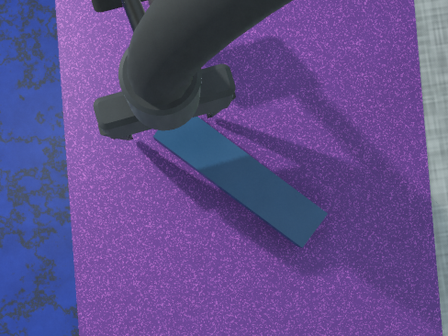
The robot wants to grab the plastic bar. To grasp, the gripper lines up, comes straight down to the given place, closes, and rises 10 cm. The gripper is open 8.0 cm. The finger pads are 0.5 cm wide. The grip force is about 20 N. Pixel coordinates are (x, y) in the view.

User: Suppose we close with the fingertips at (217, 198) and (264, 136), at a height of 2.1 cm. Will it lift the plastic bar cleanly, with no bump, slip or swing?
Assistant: Yes
